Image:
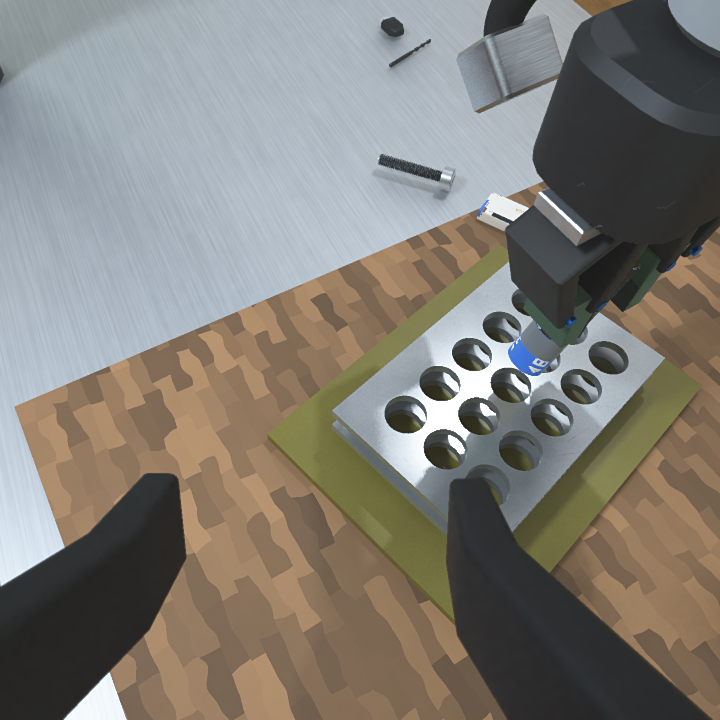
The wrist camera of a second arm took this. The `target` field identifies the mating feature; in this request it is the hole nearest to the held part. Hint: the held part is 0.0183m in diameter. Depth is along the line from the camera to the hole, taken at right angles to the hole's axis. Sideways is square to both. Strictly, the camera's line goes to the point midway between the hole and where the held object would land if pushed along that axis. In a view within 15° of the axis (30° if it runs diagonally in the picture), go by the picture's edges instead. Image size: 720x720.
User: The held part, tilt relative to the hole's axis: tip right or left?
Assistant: Left
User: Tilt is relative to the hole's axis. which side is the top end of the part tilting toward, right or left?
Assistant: right
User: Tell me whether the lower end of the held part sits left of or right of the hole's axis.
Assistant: Right
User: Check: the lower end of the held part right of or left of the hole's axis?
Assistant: Right
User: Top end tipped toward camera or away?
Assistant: away
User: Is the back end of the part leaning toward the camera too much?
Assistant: No
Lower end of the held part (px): (524, 361)
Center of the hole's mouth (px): (510, 384)
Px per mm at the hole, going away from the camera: 1.7
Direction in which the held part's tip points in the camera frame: [-0.41, 0.65, 0.64]
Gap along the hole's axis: 22.8 mm
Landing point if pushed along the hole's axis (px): (512, 386)
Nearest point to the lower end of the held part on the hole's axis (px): (523, 359)
